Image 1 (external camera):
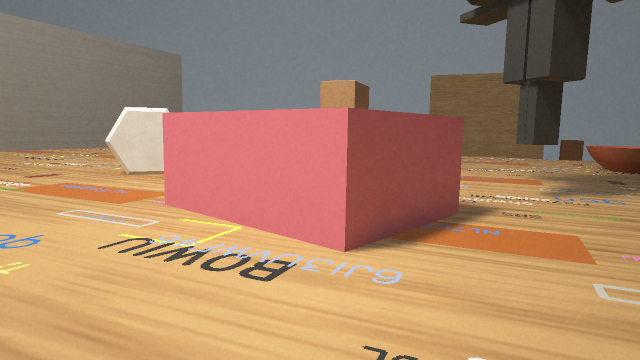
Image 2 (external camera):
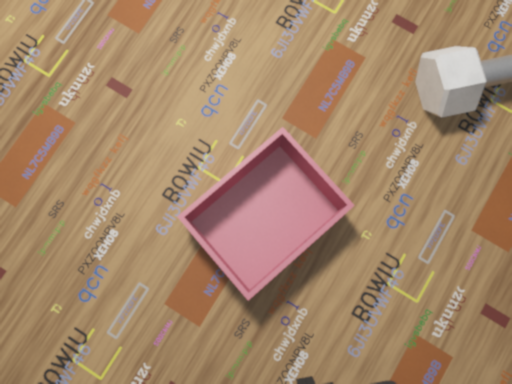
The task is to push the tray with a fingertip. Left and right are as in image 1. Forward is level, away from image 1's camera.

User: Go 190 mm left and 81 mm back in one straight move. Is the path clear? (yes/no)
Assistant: no
